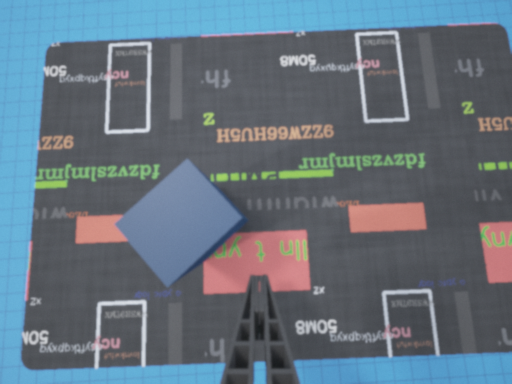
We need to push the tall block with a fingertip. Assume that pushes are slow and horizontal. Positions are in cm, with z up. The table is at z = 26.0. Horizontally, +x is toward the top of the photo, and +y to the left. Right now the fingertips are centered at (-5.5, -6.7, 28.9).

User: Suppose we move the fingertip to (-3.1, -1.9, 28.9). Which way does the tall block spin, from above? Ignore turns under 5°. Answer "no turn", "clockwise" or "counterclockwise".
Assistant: clockwise
